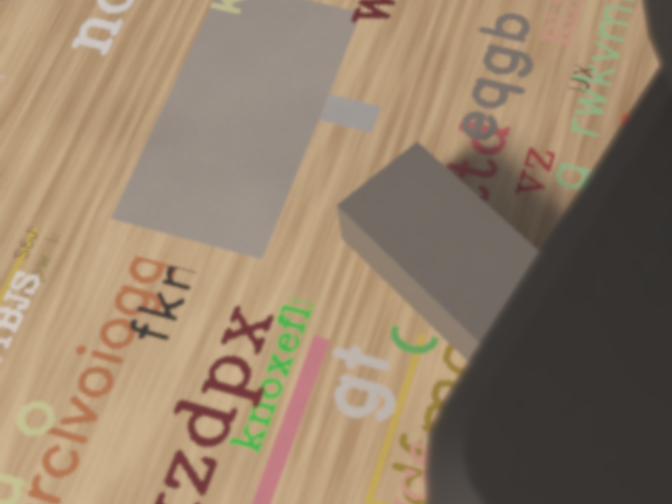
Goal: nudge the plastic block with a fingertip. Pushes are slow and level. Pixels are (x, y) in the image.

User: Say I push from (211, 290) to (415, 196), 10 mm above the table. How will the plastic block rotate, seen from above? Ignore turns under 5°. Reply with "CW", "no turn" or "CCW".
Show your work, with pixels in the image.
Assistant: In the image, it goes mostly right.
The center of mass is at (456, 264). Projected to the push's height, it's at (457, 259).
The push's line passes above the center of mass.
Pushing right, above the center of mass, turns it clockwise.
Answer: CW
